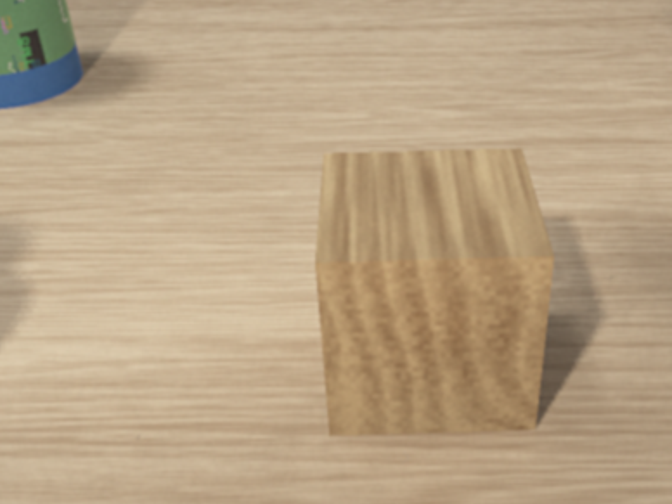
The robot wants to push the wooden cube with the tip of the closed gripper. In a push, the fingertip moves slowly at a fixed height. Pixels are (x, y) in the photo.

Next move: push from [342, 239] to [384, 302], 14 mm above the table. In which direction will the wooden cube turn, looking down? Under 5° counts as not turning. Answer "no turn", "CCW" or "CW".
CCW
